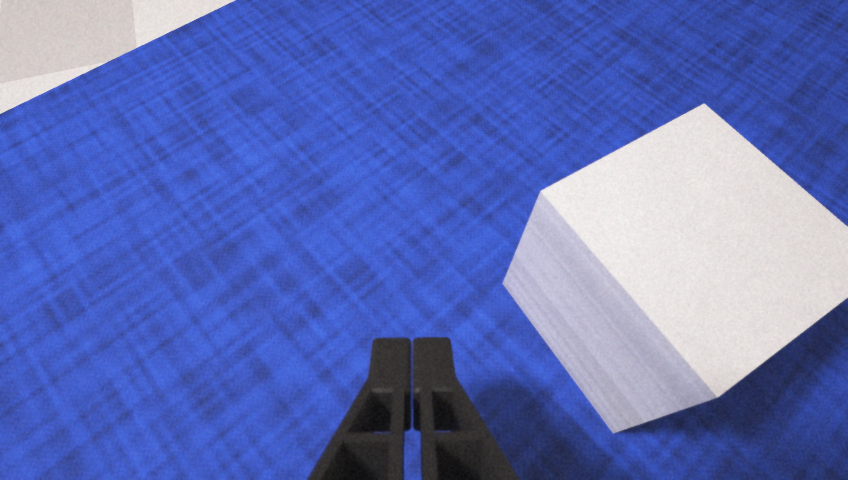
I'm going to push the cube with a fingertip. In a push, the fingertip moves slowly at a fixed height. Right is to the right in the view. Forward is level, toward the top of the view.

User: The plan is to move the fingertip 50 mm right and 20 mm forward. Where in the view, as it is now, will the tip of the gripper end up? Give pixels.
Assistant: (638, 268)

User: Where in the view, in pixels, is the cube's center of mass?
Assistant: (656, 275)

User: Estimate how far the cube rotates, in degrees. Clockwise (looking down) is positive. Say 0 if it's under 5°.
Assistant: 0
